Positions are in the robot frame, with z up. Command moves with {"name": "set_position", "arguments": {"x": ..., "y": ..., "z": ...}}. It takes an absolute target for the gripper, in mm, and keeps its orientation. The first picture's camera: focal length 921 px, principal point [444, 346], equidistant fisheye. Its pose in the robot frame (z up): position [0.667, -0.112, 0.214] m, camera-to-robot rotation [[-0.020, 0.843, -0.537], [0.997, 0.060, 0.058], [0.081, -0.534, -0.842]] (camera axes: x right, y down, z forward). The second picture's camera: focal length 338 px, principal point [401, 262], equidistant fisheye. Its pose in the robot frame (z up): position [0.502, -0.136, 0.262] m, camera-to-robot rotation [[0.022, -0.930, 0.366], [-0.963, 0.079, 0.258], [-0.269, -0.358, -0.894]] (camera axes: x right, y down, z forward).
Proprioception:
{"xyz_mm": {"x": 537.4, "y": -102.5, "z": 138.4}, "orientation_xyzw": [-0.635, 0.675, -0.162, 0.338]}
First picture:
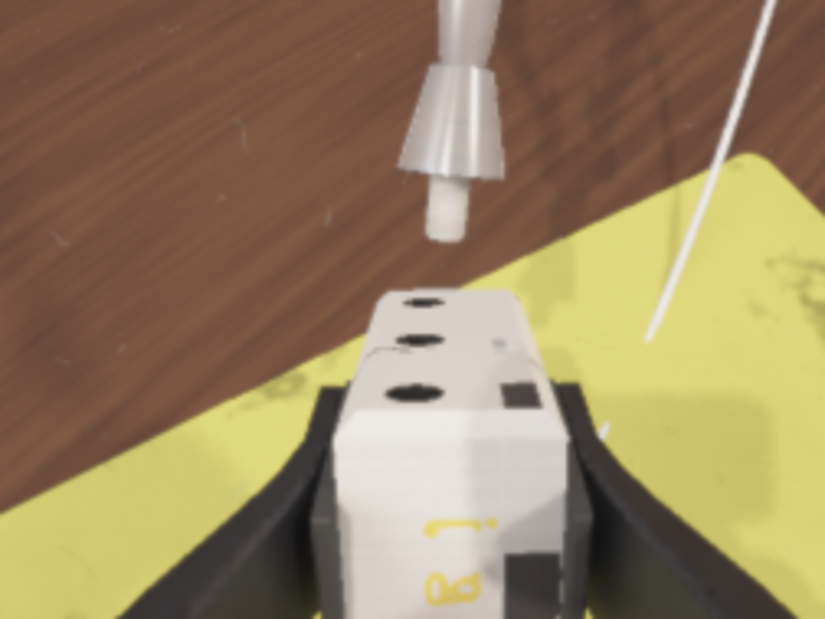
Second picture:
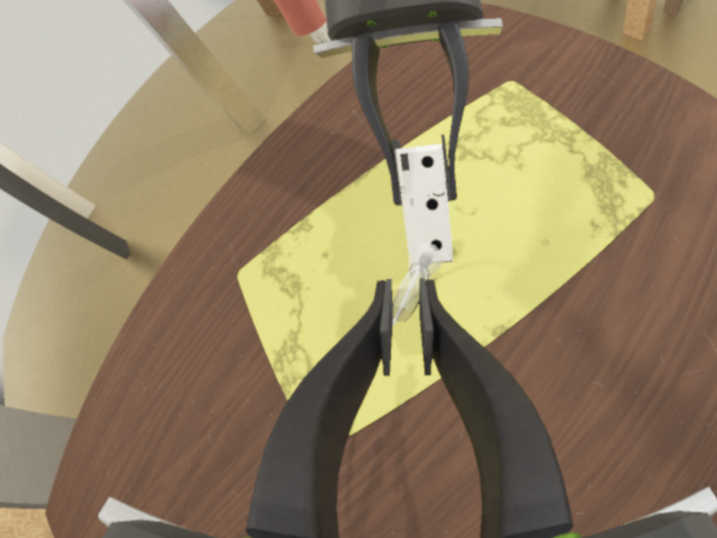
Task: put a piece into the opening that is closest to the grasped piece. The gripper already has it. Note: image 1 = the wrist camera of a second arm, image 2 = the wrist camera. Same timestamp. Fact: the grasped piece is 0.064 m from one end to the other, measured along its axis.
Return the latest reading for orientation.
[-0.635, 0.675, -0.162, 0.338]
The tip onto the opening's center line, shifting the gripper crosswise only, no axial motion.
{"name": "set_position", "arguments": {"x": 537.3, "y": -105.9, "z": 137.9}}
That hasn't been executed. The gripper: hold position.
{"name": "set_position", "arguments": {"x": 537.4, "y": -102.5, "z": 138.4}}
